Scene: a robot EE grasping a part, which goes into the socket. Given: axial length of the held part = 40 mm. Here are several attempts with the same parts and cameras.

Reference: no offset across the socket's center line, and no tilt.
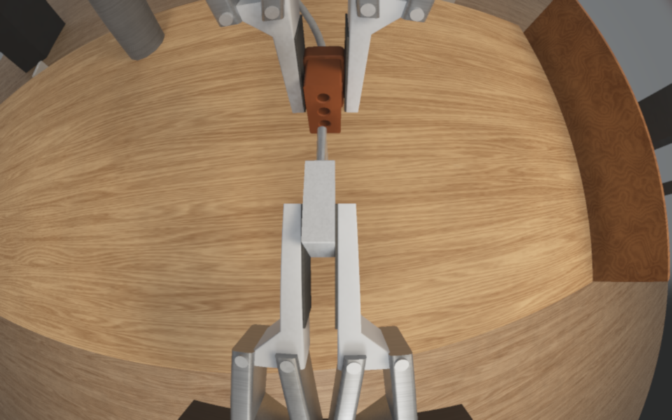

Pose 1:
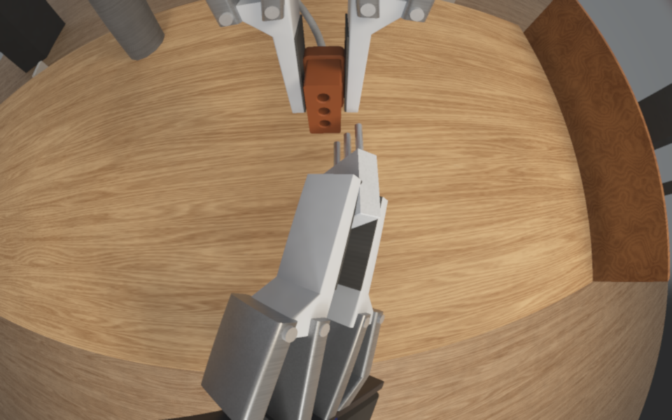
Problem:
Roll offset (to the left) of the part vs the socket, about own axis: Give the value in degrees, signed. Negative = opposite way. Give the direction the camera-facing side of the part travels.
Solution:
-33
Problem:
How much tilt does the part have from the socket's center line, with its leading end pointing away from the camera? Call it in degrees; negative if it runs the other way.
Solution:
0
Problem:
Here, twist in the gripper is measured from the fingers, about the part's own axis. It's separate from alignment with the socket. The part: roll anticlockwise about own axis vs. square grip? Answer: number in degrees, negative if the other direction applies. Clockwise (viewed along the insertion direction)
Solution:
23
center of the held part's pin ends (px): (347,134)

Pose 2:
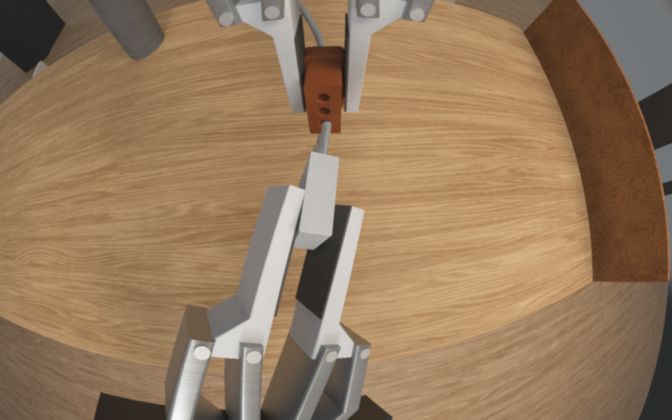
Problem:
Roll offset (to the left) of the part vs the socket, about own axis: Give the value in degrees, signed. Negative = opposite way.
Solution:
-16
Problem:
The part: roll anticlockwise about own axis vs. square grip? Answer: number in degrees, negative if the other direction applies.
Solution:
19
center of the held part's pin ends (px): (321,136)

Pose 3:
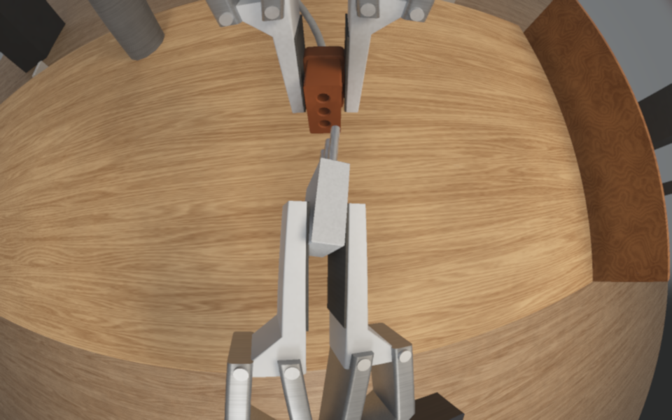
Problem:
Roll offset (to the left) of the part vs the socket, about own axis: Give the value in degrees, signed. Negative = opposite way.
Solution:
-16
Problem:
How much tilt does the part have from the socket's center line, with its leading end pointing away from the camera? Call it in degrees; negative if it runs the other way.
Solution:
0
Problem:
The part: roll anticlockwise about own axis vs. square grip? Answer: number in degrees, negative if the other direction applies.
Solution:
0
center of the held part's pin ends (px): (329,140)

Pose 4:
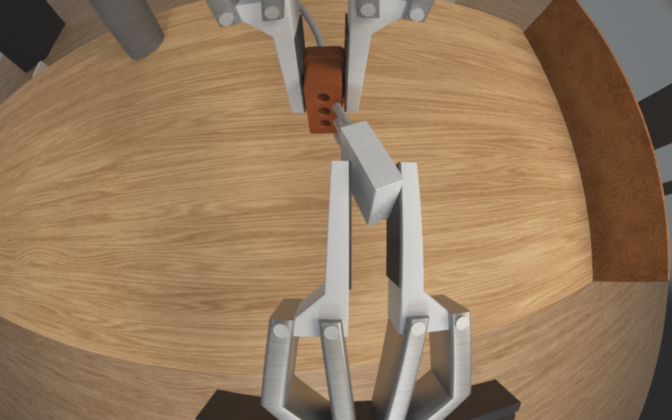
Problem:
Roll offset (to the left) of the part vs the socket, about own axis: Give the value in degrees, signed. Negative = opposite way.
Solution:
0
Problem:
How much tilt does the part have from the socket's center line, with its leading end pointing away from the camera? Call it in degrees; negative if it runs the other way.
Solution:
8
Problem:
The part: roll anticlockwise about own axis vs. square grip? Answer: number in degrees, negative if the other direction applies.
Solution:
1
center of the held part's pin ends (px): (336,121)

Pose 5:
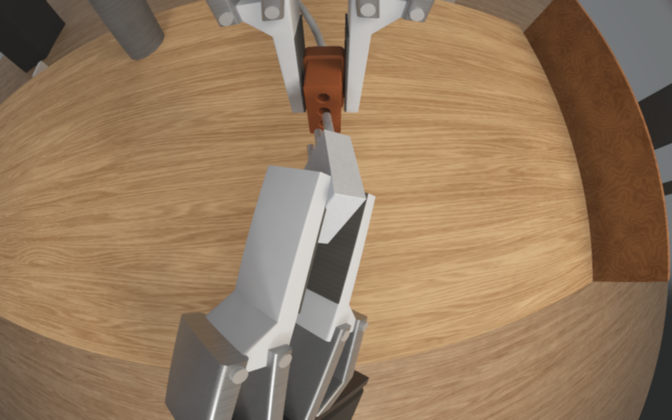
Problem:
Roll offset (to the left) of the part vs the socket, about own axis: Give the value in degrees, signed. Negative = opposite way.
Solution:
-26
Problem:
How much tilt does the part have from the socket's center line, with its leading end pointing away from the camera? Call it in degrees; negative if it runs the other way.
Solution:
15
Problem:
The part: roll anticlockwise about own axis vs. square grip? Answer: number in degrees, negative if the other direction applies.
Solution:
27
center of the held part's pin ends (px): (318,131)

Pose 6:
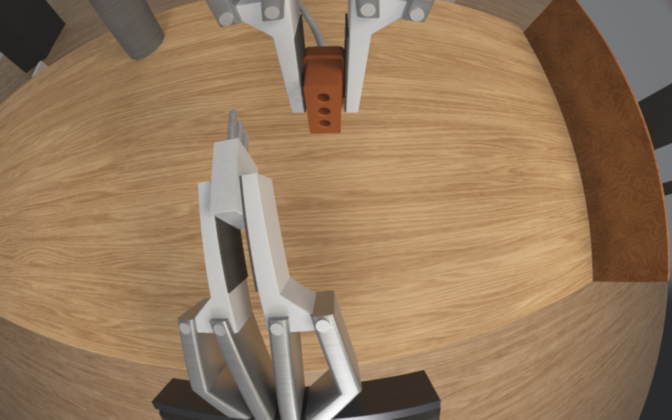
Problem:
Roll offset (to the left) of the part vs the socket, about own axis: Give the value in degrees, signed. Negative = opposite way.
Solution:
0
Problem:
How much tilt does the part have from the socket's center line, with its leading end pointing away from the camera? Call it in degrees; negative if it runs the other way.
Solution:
-2
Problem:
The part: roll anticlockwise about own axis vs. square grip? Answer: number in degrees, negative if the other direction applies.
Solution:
-2
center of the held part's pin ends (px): (239,123)
